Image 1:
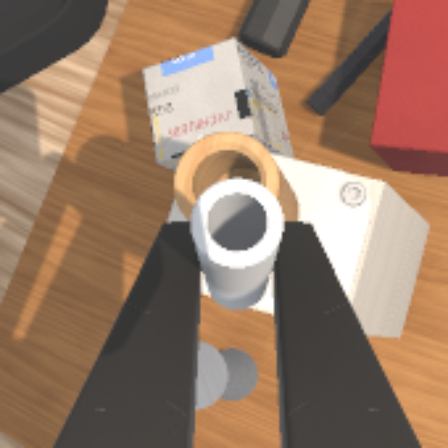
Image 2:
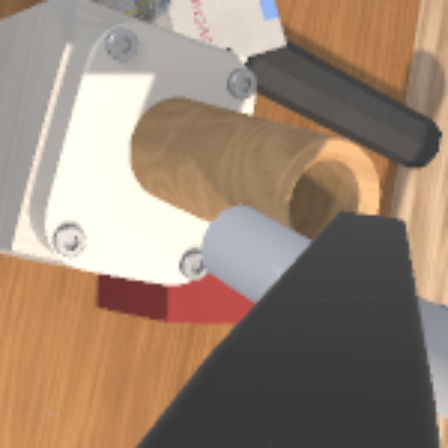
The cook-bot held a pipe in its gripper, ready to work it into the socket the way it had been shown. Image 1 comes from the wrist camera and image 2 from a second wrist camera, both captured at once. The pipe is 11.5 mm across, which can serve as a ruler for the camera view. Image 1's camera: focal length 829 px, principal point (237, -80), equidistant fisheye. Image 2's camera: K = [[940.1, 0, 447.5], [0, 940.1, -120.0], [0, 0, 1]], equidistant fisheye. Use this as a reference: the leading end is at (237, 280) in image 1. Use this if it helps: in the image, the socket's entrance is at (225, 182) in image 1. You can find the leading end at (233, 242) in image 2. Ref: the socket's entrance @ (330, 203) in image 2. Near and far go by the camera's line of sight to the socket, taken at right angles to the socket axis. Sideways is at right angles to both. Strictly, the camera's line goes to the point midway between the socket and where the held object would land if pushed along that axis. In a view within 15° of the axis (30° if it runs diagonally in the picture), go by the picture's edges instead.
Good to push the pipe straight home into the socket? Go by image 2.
No. Swing the pipe's back end 6 degrees up in the image and 9 degrees toward the camera, pivoting on its leading end. Move the pipe 10.9 mm up in the image and 16.8 mm away from the camera. Then slide it straight in.

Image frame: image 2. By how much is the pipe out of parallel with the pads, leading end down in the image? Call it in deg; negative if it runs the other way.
0
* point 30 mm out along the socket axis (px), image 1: (195, 155)
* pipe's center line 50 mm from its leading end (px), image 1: (237, 233)
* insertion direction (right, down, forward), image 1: [0.15, 0.45, 0.88]
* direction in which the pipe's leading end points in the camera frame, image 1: [0.00, 0.53, 0.85]
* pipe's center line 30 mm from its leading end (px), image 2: (383, 329)
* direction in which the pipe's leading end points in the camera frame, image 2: [-0.75, -0.10, 0.65]
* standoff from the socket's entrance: 3.0 mm
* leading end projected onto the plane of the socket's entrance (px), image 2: (222, 237)
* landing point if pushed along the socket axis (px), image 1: (239, 281)

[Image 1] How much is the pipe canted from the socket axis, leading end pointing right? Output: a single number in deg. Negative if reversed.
-9

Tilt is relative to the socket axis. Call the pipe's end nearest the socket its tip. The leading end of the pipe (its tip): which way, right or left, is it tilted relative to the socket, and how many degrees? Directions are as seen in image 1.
Left, 9°
